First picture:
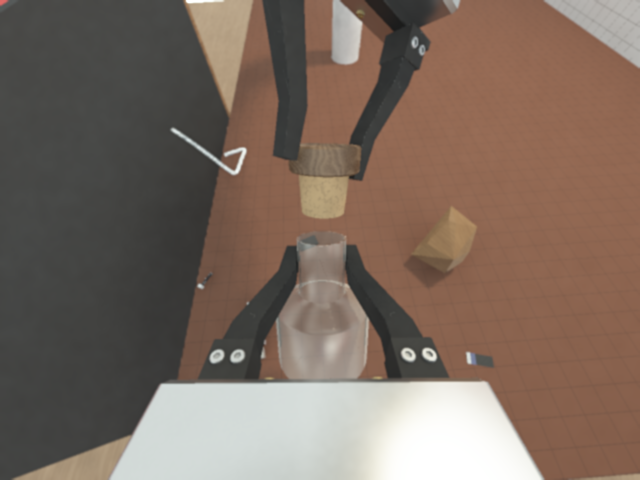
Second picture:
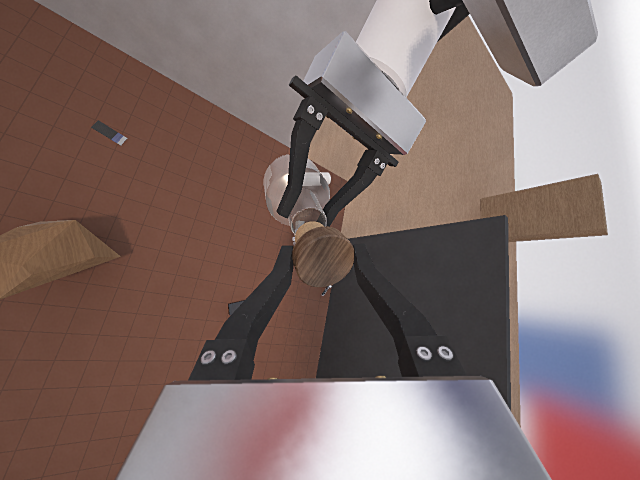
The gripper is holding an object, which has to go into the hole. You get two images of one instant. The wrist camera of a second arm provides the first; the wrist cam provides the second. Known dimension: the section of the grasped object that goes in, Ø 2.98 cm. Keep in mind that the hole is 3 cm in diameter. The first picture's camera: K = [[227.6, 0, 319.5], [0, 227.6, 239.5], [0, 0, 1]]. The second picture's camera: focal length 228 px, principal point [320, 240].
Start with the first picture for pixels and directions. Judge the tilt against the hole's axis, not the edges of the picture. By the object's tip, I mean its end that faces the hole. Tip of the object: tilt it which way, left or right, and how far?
2° to the right

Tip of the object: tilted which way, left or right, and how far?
2° to the left

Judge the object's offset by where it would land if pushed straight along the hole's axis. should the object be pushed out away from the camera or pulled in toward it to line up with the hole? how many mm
pulled in toward the camera, 2.0 mm

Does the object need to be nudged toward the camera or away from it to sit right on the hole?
Toward it

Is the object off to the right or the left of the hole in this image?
The right

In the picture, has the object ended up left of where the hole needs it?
No

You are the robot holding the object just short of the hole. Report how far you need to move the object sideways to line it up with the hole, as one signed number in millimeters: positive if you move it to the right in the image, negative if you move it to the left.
-1.2 mm

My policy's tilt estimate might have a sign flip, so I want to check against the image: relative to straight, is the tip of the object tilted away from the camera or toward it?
The tip is tilted away from the camera.

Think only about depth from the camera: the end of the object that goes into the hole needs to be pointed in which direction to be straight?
Toward the camera

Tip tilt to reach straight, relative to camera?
8° toward the camera.
